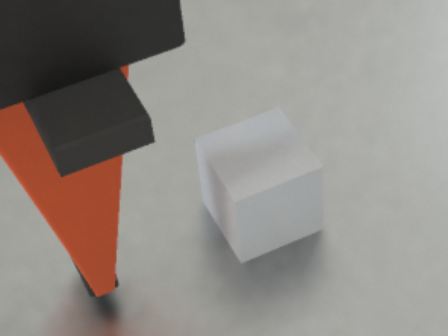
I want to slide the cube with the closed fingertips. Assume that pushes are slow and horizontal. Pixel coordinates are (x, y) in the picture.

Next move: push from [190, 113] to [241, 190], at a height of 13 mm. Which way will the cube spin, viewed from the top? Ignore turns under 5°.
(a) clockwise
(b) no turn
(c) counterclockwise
c
